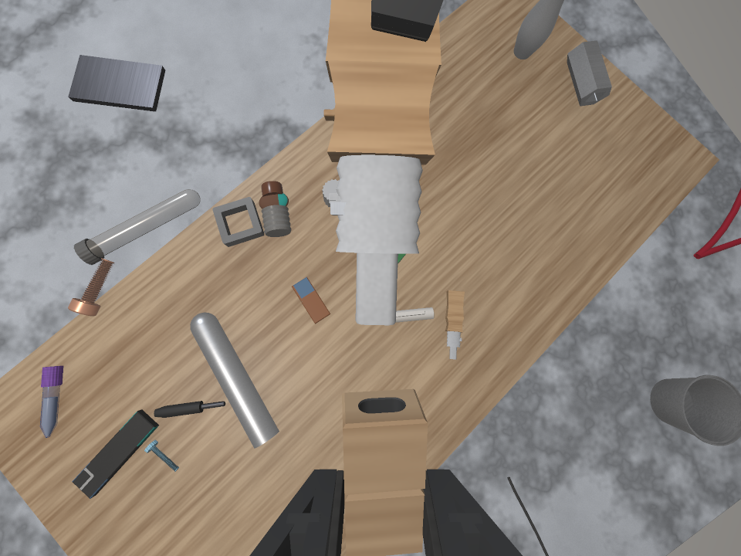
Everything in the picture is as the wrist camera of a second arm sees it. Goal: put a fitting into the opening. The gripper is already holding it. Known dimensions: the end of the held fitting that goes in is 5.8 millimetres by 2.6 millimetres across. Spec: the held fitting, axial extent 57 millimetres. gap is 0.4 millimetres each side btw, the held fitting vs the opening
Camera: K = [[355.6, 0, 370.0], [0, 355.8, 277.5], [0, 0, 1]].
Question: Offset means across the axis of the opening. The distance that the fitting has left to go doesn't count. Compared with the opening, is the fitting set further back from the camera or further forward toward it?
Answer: Further back
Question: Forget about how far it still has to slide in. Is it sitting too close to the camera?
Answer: No
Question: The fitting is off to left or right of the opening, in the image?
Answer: Left
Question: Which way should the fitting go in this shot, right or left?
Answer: It should go right.
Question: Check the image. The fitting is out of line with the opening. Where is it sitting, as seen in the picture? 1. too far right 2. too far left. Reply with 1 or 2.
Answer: 2
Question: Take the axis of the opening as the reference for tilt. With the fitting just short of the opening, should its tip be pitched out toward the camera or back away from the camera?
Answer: Back away from the camera
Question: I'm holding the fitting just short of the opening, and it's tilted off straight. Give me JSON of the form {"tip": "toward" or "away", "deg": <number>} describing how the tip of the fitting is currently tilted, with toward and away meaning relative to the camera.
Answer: {"tip": "toward", "deg": 7}
